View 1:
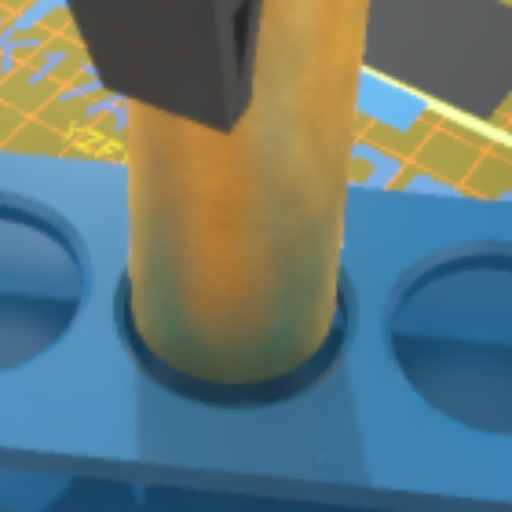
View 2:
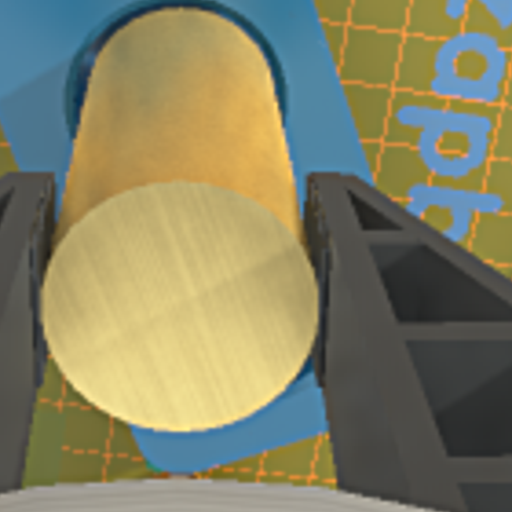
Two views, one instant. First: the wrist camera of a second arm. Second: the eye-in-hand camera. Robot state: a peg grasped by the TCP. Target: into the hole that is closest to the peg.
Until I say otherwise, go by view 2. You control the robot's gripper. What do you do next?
It's lined up and straight, so slide it straight in.
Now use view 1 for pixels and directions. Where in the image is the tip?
[232, 299]
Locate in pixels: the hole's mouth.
[236, 306]
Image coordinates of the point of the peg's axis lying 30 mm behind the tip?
[238, 162]
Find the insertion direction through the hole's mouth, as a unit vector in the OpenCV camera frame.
[-0.03, 0.72, 0.69]
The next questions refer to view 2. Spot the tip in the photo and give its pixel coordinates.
[180, 98]
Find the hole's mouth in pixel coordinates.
[175, 103]
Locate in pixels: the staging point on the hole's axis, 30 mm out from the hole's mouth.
[176, 165]
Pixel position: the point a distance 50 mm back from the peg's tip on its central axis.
[180, 212]
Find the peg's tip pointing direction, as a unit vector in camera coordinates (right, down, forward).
[-0.01, -0.35, 0.94]
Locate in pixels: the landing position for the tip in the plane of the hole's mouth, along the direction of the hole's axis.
[180, 98]
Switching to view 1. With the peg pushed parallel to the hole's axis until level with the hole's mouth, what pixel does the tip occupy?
[232, 300]
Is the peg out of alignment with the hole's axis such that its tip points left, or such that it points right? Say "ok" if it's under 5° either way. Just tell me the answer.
ok
